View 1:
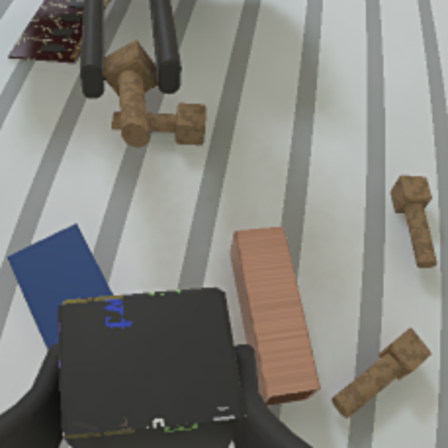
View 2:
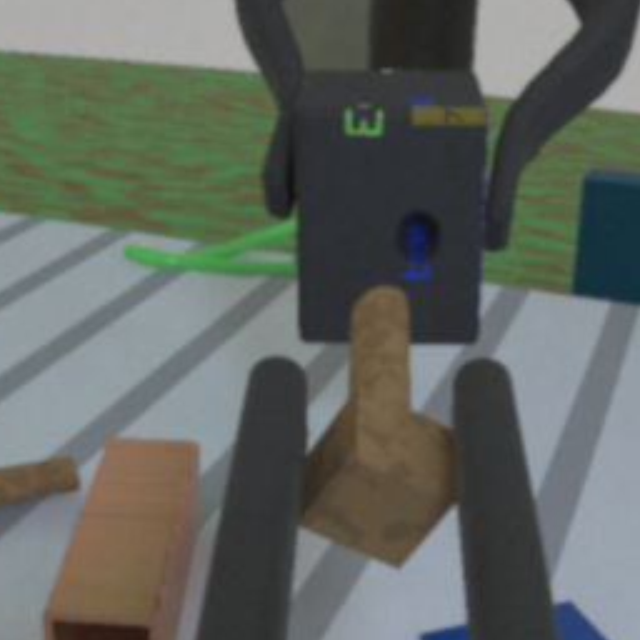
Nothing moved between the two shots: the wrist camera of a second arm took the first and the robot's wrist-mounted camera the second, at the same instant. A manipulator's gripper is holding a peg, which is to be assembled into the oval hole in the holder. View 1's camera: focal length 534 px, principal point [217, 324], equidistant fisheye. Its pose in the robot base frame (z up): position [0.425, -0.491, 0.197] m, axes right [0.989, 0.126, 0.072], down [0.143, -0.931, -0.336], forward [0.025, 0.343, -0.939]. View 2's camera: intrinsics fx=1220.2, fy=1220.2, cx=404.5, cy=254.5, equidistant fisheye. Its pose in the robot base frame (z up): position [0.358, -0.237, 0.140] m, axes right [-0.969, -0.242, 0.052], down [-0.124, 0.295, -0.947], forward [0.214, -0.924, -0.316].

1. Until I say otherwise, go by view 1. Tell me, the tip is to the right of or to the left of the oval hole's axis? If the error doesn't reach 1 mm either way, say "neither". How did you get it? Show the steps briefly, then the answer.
Tip at [135, 136], oval hole at [122, 337]
Gap along the axis ≈ 57.3 mm
Pushed straight in, it lands at [150, 316]
Its miss has a component of 29.3 px to the right
Scale that way ≈ 4.13 px/mm
Offset = 29.3 / 4.13 = 7.1 mm
Final answer: Right

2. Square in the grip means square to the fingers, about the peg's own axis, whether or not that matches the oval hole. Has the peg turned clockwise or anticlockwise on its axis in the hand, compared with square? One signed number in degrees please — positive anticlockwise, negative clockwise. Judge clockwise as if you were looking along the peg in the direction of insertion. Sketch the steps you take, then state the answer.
Across its tip, its midline runs from [124, 141] to [146, 130]
Square in the fingers, that would run from [122, 137] to [148, 135]
So it's rolled about 31° clockwise
Final answer: -31

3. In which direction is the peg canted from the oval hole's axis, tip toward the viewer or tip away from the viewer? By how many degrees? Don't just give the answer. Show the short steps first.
Tip at [135, 136]
30 mm back along its center line: [131, 80]
If it were straight, that would be at [131, 71]
The difference has a component of 8.6 px away from the viewer
At about 2.3 px/mm, that's 8.6 / 2.3 = 3.7 mm
Its tail end leans asin(3.7 / 30) = 7° that way, so its tip points toward the viewer
Final answer: Toward, 7°

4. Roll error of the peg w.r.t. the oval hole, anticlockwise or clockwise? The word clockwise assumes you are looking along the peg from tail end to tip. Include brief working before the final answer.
Across its tip, its midline runs from [124, 141] to [146, 130]
Matched to the oval hole, that would run from [122, 137] to [148, 135]
So it's rolled about 31° clockwise
Final answer: Clockwise

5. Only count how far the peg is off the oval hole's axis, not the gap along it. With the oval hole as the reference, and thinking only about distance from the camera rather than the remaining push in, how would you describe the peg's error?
Closer to the camera than the target

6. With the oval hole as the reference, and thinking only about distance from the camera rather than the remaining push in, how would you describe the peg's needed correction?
Further from the camera
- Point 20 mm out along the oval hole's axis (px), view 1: [118, 268]
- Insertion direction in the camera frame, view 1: [0.14, 0.91, -0.39]
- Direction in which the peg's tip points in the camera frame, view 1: [0.16, 0.85, -0.50]
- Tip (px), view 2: [379, 312]
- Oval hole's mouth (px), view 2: [418, 238]
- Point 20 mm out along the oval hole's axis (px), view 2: [421, 281]
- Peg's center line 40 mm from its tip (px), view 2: [379, 499]
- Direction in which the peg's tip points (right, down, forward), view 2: [-0.02, -0.50, 0.87]
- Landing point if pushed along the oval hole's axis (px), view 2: [381, 181]
